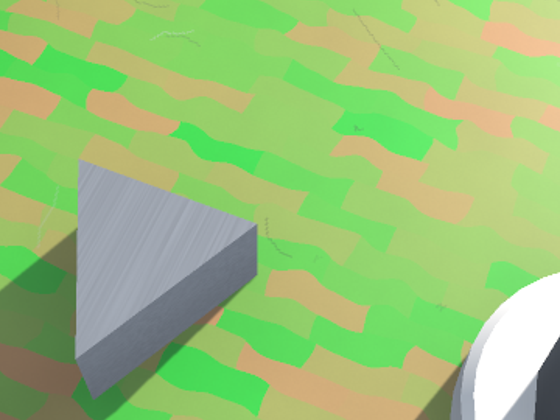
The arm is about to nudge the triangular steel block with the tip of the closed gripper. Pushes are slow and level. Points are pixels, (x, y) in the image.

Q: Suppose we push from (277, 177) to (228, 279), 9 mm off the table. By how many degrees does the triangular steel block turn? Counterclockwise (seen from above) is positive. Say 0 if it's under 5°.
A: -42

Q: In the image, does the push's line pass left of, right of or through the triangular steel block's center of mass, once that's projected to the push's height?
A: Right of it

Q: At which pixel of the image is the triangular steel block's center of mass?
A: (143, 269)
